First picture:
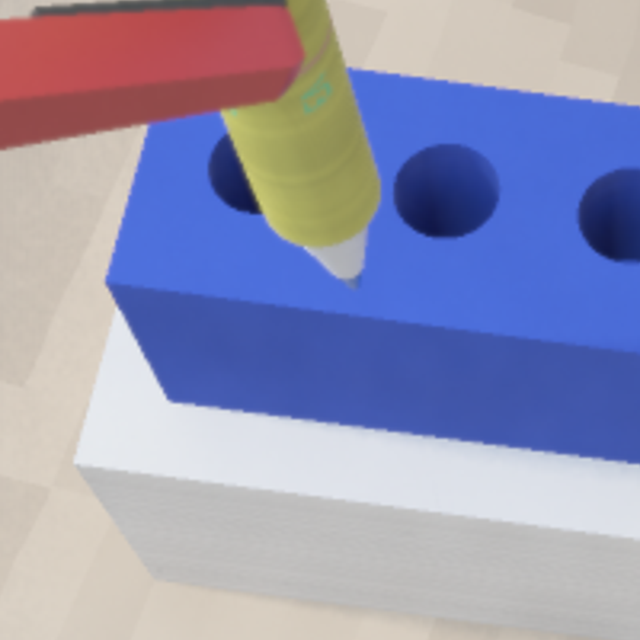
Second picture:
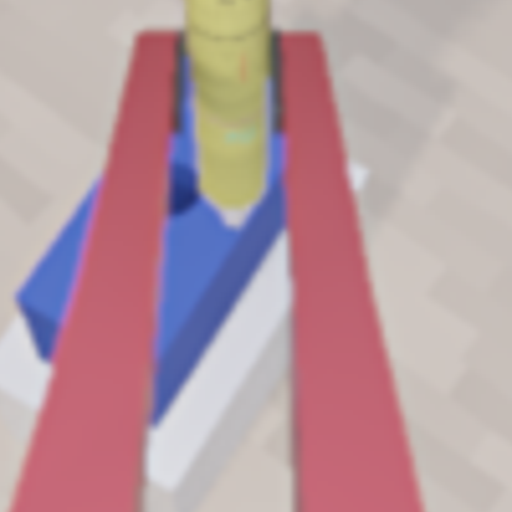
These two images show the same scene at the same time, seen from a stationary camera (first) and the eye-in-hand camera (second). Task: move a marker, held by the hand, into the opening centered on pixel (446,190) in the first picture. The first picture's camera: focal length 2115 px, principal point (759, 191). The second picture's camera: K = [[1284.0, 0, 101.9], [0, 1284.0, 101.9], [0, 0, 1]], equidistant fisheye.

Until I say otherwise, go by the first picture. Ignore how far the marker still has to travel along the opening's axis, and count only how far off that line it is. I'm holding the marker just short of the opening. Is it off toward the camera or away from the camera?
It's off toward the camera.
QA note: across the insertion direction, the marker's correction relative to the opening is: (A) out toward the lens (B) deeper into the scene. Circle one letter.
B
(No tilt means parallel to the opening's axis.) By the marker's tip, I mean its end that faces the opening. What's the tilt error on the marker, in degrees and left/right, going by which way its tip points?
2° right
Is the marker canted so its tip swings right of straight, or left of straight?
Right
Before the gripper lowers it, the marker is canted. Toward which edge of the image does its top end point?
Left
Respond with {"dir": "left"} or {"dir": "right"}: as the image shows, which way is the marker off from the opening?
{"dir": "left"}
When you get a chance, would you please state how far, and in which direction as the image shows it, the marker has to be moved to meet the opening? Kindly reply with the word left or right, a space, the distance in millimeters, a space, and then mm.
right 13 mm
